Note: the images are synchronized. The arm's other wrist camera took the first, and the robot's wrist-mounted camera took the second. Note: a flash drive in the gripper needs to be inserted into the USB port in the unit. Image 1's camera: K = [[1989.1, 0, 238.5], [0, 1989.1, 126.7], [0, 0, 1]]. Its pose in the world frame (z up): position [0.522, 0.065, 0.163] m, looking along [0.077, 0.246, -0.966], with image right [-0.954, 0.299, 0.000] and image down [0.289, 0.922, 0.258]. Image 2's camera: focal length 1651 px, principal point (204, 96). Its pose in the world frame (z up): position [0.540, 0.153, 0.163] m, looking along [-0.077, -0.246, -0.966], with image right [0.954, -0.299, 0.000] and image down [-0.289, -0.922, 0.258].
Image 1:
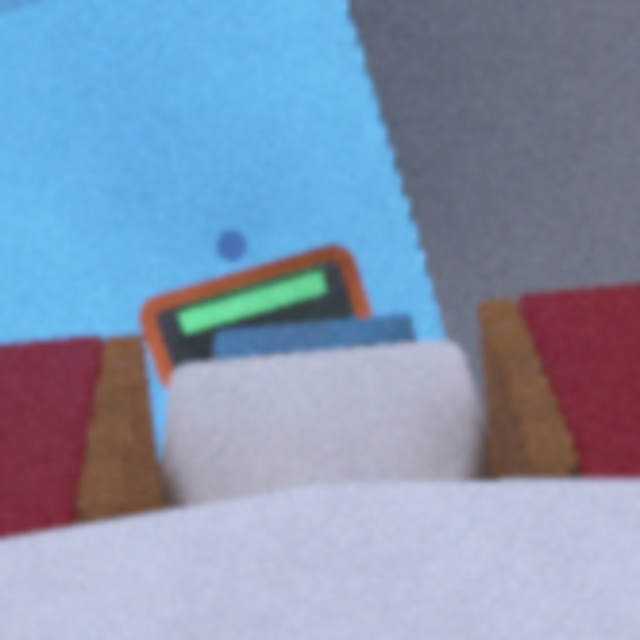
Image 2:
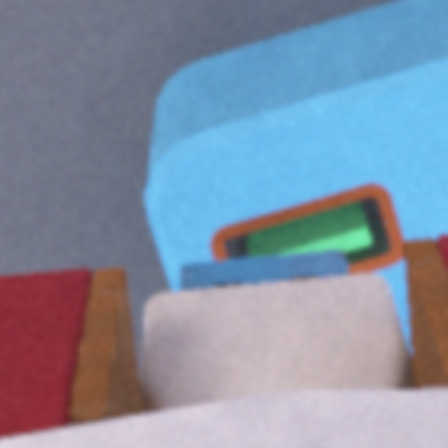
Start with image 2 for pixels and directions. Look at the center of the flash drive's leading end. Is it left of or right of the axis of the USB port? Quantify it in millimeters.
left, 3.6 mm
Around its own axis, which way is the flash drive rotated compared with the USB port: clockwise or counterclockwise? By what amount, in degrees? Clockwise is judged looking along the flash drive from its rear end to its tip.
clockwise, 12 degrees
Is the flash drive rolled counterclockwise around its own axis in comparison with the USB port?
no
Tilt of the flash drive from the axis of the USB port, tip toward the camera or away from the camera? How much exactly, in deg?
0 degrees
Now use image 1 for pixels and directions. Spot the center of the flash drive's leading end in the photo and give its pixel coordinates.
(315, 355)
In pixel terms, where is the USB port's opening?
(256, 319)
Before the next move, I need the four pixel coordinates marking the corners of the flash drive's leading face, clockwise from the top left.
(214, 329), (410, 311), (416, 380), (222, 398)
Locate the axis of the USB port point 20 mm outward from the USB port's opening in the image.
(259, 447)
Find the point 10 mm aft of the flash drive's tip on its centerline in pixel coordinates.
(321, 419)
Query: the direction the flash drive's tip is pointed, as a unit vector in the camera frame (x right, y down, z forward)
[0.01, -0.25, 0.97]
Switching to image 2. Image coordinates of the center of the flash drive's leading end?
(265, 283)
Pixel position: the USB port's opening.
(307, 246)
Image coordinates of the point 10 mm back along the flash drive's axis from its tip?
(271, 338)
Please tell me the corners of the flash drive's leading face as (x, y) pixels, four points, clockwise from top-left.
(180, 263), (343, 247), (348, 304), (187, 319)
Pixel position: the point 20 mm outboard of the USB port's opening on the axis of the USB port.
(326, 351)
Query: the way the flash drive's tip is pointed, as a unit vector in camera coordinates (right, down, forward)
[-0.01, -0.26, 0.96]
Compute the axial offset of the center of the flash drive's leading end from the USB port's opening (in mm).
7.1 mm
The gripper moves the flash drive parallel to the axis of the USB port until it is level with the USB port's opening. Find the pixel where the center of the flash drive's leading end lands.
(261, 250)
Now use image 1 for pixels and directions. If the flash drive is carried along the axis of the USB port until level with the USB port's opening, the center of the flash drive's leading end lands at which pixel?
(311, 314)
